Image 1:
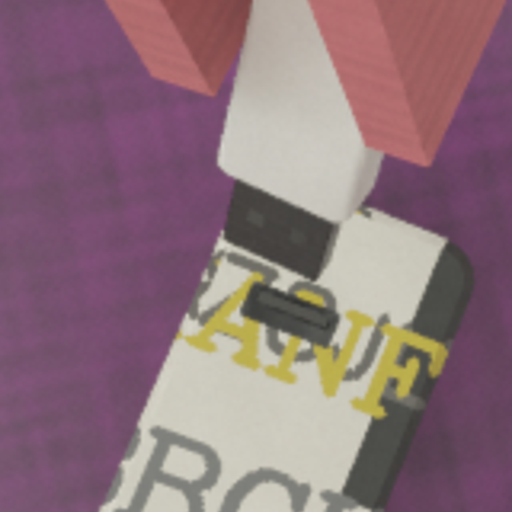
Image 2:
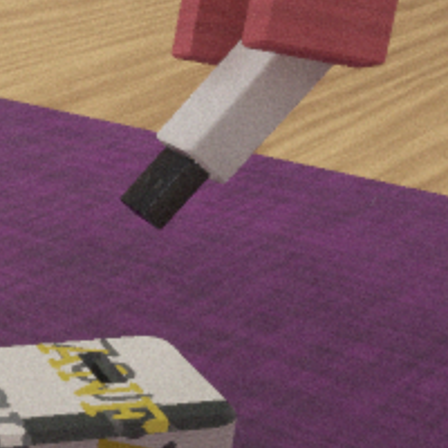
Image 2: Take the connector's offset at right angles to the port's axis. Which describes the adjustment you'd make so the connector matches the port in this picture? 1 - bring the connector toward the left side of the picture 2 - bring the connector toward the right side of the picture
1
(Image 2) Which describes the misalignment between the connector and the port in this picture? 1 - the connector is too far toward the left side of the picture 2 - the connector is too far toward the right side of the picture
2
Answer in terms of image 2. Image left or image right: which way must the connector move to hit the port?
Image left
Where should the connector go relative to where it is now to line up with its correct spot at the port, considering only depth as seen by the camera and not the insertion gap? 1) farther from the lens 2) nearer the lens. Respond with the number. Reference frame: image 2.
2
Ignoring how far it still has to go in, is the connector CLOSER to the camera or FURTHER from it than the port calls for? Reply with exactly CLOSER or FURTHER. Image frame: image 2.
FURTHER
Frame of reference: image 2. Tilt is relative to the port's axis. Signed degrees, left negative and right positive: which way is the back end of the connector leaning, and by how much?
+36°
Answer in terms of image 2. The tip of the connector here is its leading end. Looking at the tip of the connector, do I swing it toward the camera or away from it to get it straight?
Away
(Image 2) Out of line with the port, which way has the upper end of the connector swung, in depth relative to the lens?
Away from the lens
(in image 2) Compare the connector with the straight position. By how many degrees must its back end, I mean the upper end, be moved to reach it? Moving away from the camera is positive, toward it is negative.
-22°
